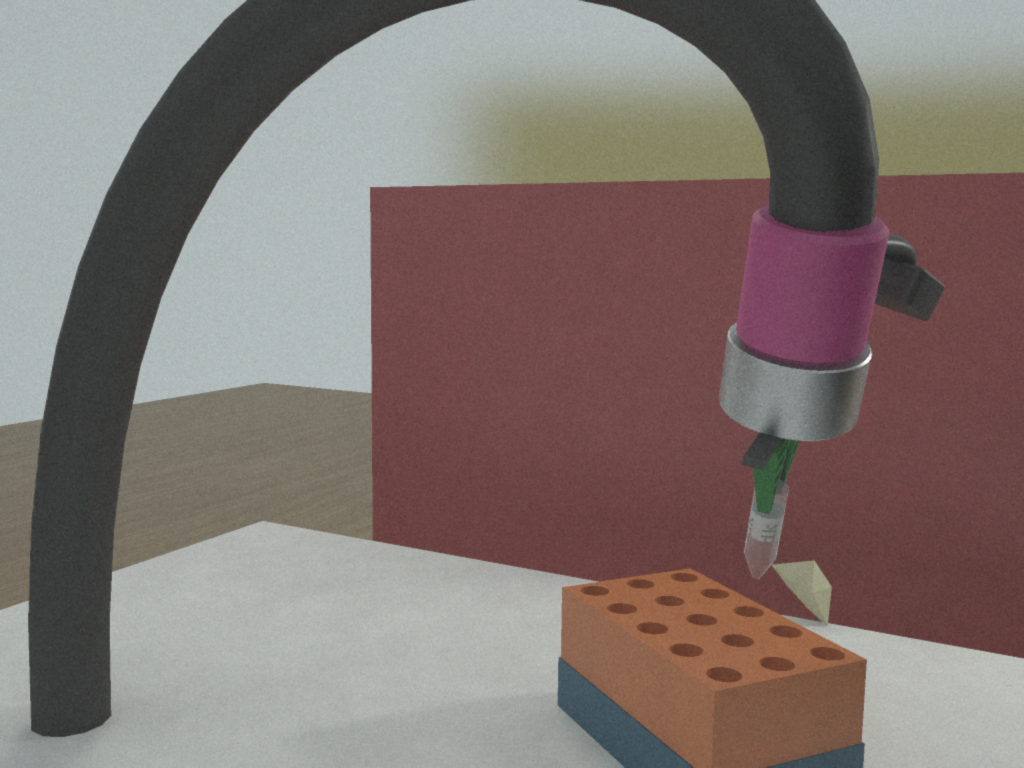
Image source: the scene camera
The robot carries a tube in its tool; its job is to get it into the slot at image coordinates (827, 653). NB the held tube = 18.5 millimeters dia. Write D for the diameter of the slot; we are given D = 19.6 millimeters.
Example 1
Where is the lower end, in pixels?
[756, 576]

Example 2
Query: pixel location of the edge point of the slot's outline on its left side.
[809, 651]

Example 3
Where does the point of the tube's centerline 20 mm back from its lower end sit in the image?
[760, 549]

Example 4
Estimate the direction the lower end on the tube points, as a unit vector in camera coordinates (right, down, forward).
[-0.03, 0.89, 0.45]

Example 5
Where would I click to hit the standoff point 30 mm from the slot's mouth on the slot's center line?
[830, 603]

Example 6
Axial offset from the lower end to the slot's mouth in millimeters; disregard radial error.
39 mm

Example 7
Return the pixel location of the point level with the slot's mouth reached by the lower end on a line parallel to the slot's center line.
[753, 639]

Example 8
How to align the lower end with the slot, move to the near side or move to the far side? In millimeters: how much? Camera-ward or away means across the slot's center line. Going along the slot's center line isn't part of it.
Near side, 9 mm

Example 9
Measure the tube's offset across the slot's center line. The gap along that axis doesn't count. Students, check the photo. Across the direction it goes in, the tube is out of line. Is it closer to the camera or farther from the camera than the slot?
Farther

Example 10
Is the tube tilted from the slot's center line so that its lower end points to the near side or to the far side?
Far side

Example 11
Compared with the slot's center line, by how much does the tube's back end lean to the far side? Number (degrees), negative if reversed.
-18
